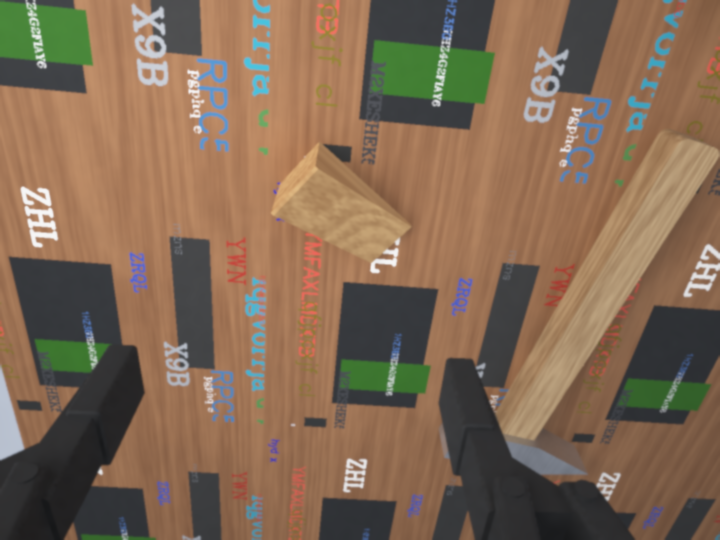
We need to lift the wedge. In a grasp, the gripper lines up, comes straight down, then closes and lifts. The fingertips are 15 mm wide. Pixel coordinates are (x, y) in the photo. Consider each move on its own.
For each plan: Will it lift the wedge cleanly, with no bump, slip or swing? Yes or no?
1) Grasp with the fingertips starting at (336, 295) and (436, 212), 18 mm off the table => No
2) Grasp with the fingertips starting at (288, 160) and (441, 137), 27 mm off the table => No
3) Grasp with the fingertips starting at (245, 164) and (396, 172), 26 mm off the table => No
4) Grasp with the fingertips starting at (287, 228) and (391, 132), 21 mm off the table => Yes
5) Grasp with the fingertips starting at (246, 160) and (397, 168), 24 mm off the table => No
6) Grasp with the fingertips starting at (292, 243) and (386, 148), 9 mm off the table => Yes
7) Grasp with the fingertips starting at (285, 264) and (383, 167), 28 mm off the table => Yes
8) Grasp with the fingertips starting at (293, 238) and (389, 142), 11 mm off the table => Yes
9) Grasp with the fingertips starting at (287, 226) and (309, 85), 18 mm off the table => No
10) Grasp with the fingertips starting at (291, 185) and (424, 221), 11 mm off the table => No
